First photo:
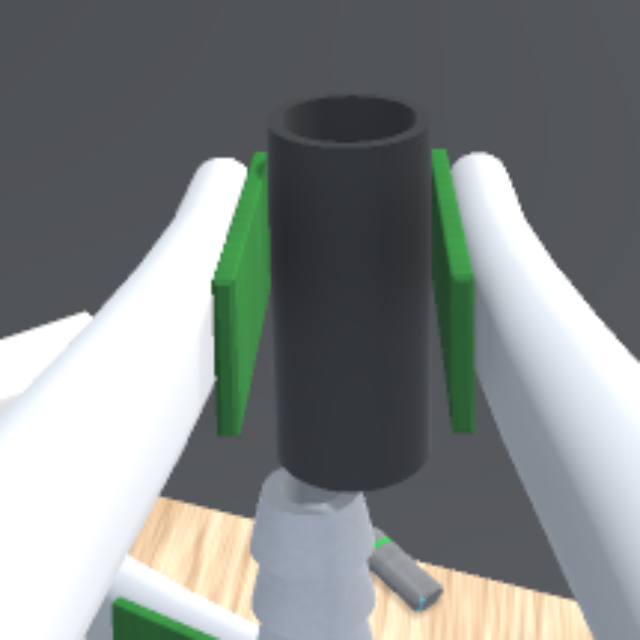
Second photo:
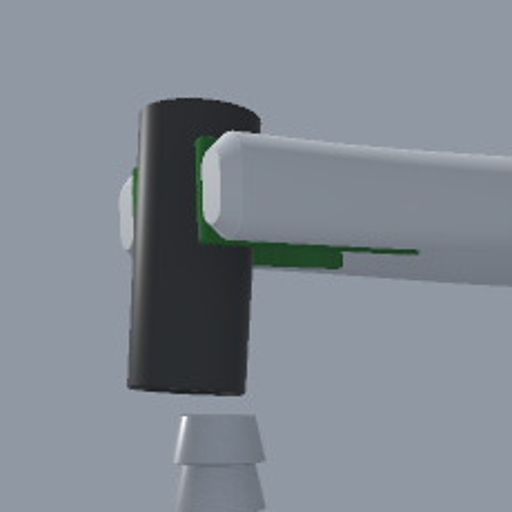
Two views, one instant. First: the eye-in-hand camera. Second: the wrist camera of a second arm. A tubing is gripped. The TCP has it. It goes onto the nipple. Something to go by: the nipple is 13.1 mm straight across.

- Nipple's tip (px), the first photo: (311, 487)
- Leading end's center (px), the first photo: (353, 446)
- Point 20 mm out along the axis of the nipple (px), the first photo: (307, 304)
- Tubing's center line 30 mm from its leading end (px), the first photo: (349, 178)
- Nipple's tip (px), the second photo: (217, 415)
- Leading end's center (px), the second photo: (186, 392)
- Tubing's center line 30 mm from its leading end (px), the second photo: (197, 168)
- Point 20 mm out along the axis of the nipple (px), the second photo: (216, 264)
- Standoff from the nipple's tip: 3.2 mm
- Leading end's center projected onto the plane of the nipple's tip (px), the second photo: (186, 415)
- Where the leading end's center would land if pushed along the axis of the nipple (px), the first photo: (353, 474)

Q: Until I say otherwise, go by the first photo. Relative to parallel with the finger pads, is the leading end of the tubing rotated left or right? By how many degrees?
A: Left, 0.5 degrees

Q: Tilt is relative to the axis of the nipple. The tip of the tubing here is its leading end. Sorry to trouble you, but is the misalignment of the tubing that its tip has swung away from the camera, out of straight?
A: Yes

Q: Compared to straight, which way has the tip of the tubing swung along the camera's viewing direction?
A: Away from the camera

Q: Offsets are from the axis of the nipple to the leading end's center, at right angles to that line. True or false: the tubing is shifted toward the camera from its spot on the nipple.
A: False

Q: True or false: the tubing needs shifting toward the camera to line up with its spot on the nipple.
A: True

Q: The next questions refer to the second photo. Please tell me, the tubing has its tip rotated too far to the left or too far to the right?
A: Too far to the left.
